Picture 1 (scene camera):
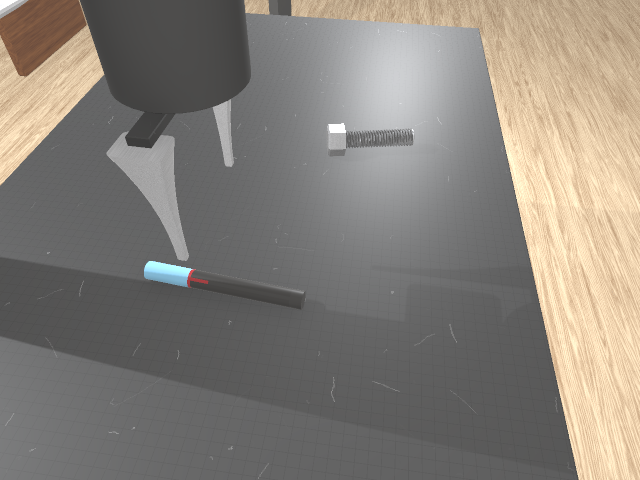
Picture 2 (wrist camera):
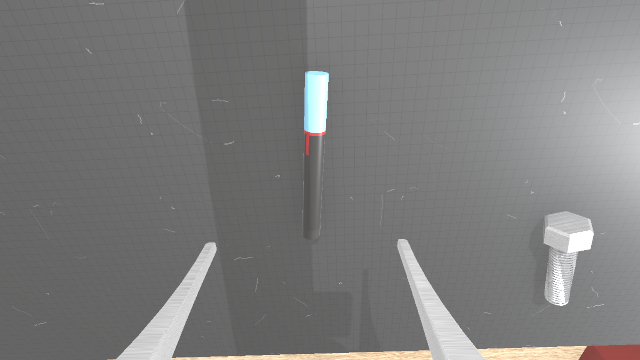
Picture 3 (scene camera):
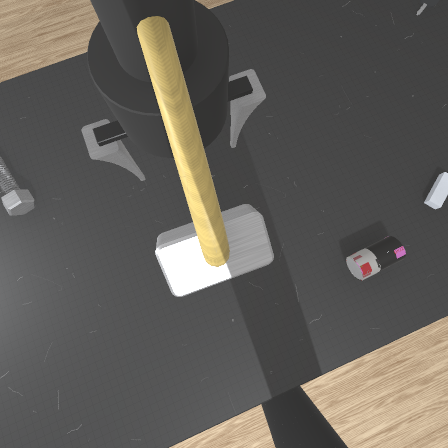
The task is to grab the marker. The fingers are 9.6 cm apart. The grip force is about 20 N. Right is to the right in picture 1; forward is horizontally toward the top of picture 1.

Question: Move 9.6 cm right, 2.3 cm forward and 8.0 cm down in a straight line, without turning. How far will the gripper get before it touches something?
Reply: All the way
